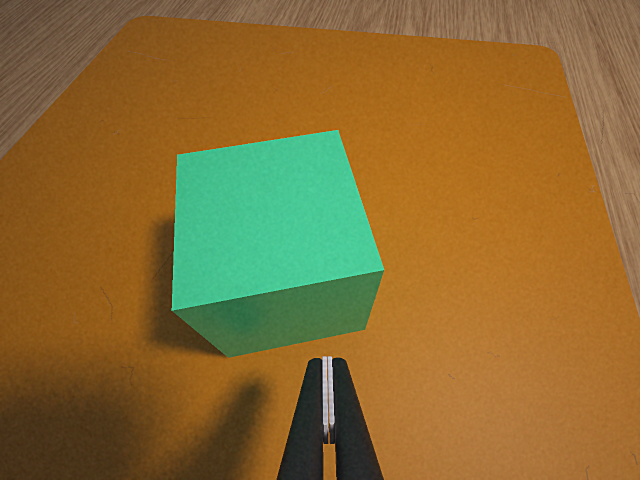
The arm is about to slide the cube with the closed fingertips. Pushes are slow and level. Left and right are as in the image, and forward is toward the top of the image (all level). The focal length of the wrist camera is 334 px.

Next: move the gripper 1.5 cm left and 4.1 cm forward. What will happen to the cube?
It slides along with almost no turn.

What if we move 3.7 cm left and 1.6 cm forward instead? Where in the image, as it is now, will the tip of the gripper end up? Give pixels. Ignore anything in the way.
(206, 312)

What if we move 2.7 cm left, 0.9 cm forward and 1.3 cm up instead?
(224, 318)

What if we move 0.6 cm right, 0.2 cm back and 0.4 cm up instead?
(348, 369)

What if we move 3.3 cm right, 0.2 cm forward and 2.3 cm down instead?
(425, 370)

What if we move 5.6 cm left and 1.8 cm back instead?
(107, 440)

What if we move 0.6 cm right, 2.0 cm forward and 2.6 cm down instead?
(342, 323)

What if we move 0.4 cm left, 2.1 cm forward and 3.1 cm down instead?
(317, 325)
